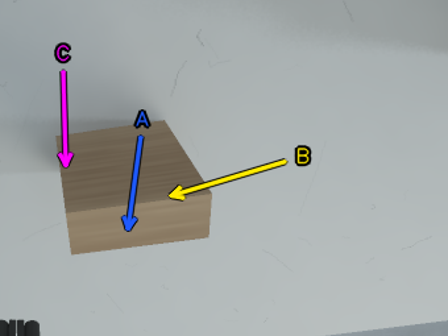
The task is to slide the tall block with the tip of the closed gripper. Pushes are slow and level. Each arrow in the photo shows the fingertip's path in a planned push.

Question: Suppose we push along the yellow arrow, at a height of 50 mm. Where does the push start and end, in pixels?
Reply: From (284, 161) to (171, 195)

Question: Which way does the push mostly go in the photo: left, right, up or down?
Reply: left

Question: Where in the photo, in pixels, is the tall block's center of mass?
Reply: (122, 180)

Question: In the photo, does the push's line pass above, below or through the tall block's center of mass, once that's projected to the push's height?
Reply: Below it

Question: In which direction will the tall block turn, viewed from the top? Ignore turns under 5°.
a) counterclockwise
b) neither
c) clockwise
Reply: c
